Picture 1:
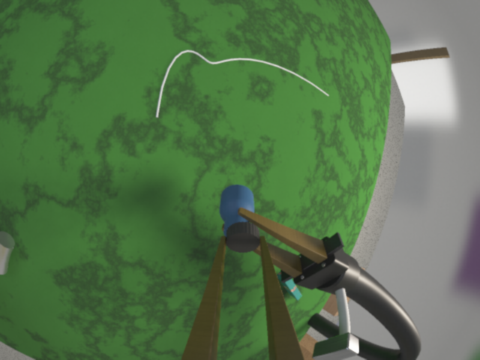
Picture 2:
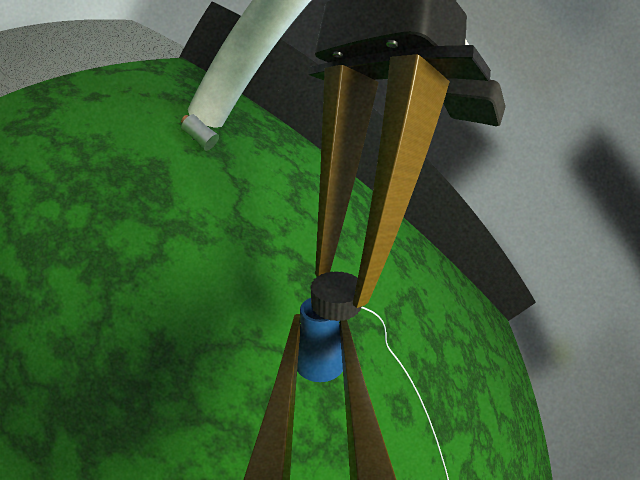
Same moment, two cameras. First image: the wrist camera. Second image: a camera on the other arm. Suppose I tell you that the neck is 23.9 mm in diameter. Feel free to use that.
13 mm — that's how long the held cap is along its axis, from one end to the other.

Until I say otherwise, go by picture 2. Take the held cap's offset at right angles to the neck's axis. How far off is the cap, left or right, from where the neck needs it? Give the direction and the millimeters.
10 mm right
